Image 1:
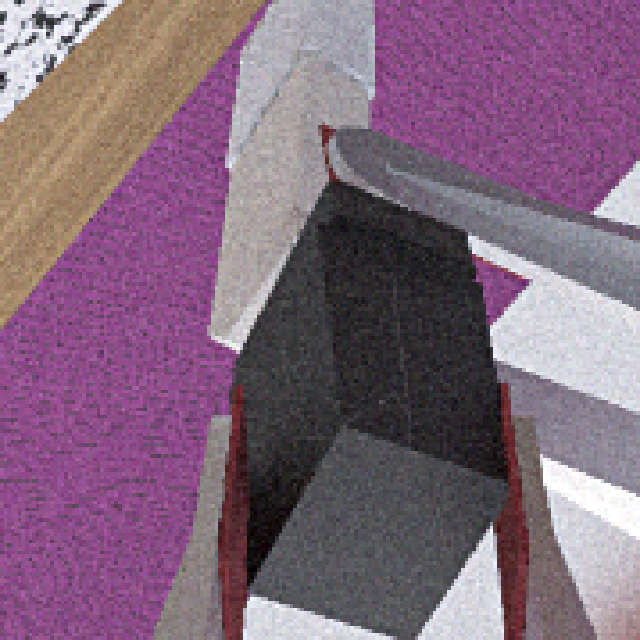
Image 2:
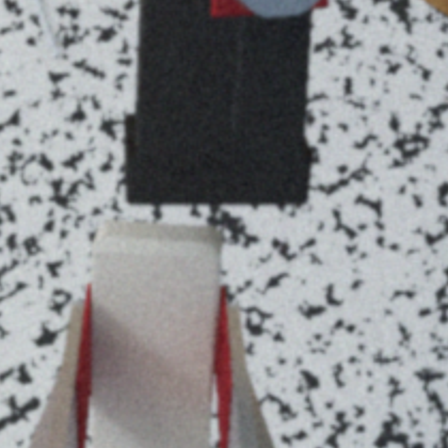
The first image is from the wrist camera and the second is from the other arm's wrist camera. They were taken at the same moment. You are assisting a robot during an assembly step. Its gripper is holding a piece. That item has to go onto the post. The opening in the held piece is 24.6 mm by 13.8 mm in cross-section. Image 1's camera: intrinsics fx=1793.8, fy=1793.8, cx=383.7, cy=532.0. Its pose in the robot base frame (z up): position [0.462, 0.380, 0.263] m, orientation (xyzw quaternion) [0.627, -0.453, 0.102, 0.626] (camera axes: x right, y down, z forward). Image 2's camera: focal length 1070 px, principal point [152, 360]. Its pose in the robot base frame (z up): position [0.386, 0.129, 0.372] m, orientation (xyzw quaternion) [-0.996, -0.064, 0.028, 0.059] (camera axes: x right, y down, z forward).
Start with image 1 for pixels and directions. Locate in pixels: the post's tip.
[288, 300]
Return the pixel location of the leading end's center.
[348, 302]
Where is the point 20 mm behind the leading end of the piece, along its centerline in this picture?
[360, 394]
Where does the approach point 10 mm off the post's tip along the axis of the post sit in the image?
[285, 338]
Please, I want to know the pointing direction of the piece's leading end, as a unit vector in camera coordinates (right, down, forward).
[-0.09, -0.63, 0.77]
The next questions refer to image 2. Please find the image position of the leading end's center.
[212, 181]
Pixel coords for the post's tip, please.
[158, 231]
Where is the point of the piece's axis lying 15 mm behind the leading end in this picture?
[217, 95]
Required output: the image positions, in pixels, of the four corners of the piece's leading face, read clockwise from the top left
[123, 159], [292, 159], [309, 206], [125, 206]
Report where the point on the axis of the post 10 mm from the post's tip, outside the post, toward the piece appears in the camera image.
[160, 176]
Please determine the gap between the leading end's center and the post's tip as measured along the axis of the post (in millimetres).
10.8 mm
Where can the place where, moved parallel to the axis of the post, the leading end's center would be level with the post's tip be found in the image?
[209, 241]
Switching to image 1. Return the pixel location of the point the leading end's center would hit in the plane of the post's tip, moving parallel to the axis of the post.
[348, 261]
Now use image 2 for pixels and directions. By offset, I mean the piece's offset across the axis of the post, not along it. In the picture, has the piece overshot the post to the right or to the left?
It has overshot to the right.
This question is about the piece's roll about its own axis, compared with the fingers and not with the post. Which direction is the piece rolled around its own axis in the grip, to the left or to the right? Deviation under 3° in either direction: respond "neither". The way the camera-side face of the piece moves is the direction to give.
Left
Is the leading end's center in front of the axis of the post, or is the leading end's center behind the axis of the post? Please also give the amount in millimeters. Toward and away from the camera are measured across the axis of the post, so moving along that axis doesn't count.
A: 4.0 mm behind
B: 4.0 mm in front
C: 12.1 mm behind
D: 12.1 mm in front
B
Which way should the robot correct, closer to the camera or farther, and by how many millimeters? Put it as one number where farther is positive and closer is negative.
+4.0 mm
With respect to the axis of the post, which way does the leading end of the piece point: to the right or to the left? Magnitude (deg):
0°
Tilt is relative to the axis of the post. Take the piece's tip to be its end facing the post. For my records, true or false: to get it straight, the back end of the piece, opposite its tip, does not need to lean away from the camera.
False
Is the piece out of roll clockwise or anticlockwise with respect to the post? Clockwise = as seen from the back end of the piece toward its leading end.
Anticlockwise
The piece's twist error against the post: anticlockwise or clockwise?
The twist error is anticlockwise.
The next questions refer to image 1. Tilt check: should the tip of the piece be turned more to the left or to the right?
right
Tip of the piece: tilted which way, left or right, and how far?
5° to the left
